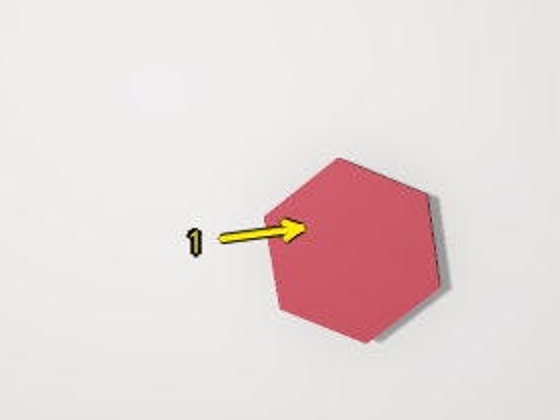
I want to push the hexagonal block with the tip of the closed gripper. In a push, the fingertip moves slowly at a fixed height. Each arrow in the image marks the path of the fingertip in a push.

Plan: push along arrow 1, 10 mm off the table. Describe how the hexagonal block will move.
It slides, and turns clockwise by about 10° (seen from above).
